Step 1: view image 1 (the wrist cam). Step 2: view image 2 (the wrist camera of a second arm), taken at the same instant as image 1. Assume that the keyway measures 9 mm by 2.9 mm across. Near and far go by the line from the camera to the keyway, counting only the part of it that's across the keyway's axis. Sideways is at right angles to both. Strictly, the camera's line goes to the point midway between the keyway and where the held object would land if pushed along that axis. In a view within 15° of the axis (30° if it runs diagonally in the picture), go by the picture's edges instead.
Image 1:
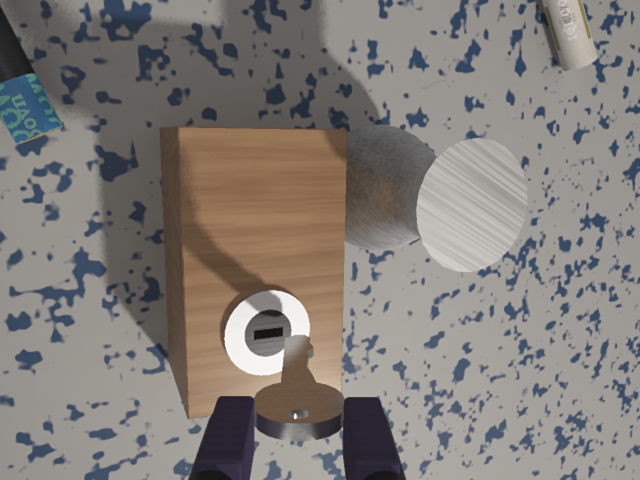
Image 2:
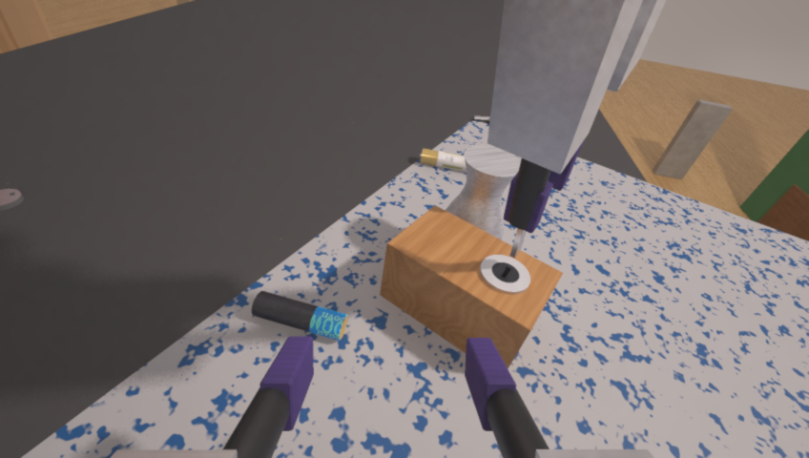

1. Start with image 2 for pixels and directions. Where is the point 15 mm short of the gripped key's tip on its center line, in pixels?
(520, 238)
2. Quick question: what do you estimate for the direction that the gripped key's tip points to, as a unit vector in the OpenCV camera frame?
[0.09, 0.55, 0.83]
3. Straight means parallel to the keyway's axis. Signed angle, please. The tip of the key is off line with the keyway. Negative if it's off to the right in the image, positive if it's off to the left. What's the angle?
-4°
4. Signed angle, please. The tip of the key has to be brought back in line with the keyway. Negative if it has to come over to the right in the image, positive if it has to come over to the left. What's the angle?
4°
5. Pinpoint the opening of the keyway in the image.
(505, 272)
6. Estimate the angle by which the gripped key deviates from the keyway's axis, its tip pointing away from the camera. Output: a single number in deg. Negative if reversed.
20
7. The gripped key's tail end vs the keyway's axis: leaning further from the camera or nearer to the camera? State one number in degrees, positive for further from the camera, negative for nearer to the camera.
-20
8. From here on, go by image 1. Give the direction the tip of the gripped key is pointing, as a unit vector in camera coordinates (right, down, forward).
[-0.03, -0.17, 0.99]
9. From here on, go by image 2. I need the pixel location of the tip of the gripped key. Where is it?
(515, 253)
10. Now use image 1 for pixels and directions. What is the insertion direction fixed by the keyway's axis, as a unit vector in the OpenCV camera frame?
[-0.38, -0.18, 0.91]
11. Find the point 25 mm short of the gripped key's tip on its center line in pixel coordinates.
(299, 374)
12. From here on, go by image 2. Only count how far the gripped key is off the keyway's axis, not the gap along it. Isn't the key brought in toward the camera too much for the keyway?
No
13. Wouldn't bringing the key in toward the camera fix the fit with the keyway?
Yes
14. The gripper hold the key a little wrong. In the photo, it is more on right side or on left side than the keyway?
Right side
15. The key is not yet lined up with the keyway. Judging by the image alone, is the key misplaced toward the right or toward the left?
Toward the right
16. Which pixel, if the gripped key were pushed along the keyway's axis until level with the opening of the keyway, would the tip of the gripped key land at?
(510, 264)
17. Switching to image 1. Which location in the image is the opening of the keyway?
(268, 333)
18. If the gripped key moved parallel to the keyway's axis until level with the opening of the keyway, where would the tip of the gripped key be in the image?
(291, 329)
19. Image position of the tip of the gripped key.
(300, 338)
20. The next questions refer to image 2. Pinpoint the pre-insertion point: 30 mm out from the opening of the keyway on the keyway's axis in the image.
(524, 228)
